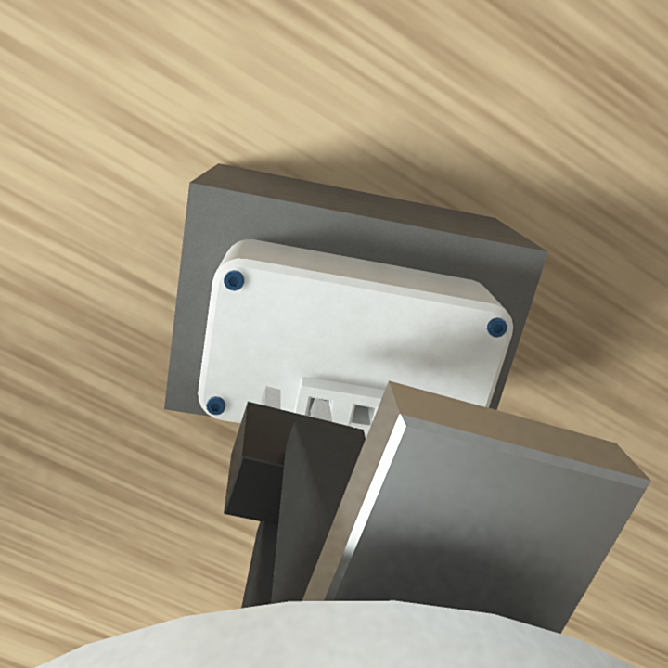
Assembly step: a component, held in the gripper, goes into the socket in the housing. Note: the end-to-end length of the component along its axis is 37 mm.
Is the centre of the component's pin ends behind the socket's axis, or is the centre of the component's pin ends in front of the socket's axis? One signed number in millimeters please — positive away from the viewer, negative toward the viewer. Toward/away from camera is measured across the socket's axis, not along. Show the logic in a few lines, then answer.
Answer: Tip at (295, 400), socket at (341, 413)
Gap along the axis ≈ 14.6 mm
Pushed straight in, it lands at (297, 374)
Its miss has a component of 39.9 px toward the viewer
Scale that way ≈ 3.43 px/mm
Offset = 39.9 / 3.43 = 11.6 mm
=> -11.6
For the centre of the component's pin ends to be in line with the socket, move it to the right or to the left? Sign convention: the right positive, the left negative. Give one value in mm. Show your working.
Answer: Tip at (295, 400), socket at (341, 413)
Gap along the axis ≈ 14.6 mm
Pushed straight in, it lands at (297, 374)
Its miss has a component of 43.3 px to the left
Scale that way ≈ 3.82 px/mm
Offset = 43.3 / 3.82 = 11.3 mm
=> 11.3
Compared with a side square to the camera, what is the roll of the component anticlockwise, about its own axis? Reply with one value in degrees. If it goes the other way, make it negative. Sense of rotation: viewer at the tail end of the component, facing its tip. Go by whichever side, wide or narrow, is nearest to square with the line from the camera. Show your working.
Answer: Across its tip, its midline runs from (263, 392) to (327, 408)
Square to the camera, that would run from (262, 402) to (328, 398)
So it's rolled about 19° clockwise
=> -19
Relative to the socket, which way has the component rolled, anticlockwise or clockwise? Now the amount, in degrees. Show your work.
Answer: Across its tip, its midline runs from (263, 392) to (327, 408)
Matched to the socket, that would run from (262, 395) to (328, 404)
So it's rolled about 7° clockwise
=> 7° clockwise
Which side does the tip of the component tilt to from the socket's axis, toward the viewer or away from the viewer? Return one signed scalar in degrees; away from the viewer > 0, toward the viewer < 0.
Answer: -2
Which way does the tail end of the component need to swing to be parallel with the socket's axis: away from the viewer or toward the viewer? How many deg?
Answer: 2° toward
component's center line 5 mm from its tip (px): (296, 411)
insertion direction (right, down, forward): [-0.03, -0.36, 0.93]
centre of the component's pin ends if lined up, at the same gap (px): (344, 441)
